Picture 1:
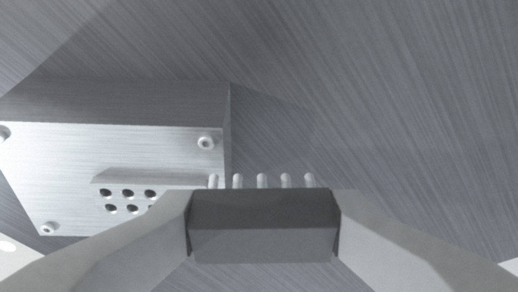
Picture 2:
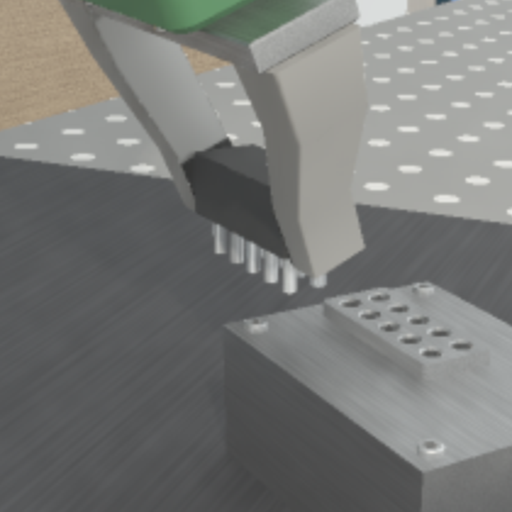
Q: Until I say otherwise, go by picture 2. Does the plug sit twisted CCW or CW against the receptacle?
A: It sits twisted 2° CCW.
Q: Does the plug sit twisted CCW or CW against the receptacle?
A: It sits twisted 2° CCW.
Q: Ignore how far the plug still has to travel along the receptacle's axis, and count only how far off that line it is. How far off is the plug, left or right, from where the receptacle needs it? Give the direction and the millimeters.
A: 32 mm left
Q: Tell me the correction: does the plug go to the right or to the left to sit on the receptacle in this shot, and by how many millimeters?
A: To the right, 32 millimeters
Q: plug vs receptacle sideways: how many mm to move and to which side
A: 32 mm, right
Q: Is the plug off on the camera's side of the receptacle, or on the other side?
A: the other side
